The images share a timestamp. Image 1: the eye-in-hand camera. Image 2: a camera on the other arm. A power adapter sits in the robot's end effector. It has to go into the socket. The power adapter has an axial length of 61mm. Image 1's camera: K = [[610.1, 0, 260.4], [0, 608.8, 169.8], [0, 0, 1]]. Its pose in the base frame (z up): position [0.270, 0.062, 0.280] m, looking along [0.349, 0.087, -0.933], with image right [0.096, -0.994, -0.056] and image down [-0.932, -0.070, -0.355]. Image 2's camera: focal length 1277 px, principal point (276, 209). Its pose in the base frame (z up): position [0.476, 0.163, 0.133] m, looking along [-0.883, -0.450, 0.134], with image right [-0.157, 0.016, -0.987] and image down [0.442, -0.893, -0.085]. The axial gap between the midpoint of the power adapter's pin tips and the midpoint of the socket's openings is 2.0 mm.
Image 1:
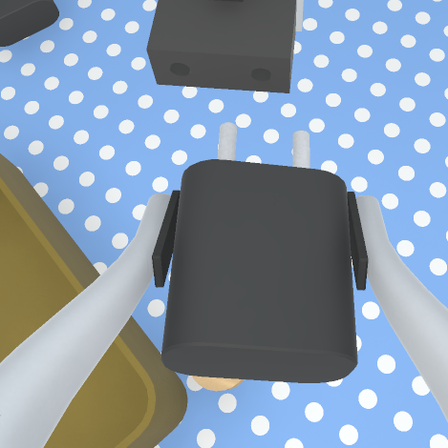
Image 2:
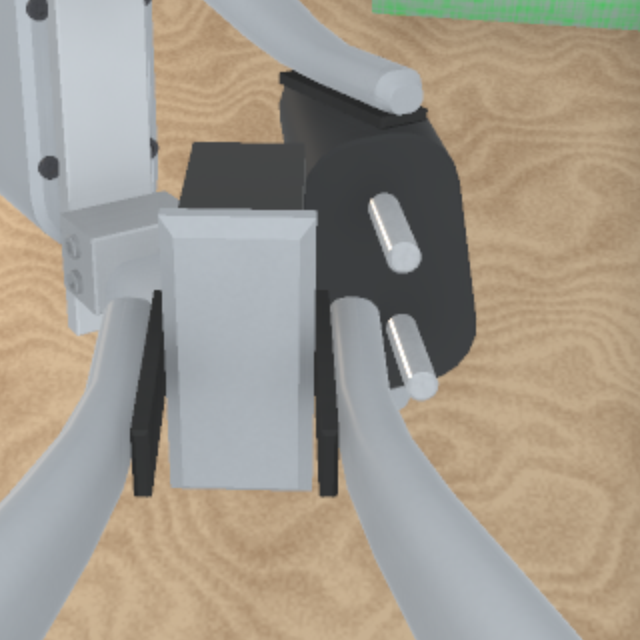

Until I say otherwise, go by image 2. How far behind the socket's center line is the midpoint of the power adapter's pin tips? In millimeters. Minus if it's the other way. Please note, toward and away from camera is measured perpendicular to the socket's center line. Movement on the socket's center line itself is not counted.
10.7
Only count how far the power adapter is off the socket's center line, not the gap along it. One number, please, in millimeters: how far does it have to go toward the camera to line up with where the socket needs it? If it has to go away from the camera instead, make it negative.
+10.7 mm
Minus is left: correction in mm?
-20.7 mm
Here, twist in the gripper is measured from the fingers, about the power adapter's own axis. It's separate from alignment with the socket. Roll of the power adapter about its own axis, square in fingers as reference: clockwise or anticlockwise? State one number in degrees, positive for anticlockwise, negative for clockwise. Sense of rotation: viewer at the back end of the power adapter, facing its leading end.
-9
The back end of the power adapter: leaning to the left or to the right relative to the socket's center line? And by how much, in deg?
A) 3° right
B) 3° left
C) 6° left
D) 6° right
C
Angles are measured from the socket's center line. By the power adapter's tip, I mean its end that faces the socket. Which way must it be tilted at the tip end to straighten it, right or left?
left
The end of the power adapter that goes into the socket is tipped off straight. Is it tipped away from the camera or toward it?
toward
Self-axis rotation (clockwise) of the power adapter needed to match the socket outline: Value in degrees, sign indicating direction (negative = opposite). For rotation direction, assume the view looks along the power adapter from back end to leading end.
-9
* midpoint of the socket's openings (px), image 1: (220, 72)
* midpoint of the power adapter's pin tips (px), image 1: (265, 130)
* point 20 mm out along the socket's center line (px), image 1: (208, 146)
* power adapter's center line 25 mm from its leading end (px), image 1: (262, 213)
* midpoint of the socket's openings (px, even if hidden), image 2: (250, 261)
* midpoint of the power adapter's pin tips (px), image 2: (414, 325)
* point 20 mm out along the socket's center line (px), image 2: (257, 191)
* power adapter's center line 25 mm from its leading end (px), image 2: (384, 247)
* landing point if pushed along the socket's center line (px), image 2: (414, 333)
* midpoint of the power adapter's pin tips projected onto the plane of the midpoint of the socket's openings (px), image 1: (265, 123)
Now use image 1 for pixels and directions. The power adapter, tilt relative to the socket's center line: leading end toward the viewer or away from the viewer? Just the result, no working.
away
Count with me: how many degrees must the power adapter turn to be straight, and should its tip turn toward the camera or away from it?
7 degrees, toward the camera.
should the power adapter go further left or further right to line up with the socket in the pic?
further left
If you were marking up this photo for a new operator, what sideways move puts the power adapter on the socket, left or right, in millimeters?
Left, 12.8 mm
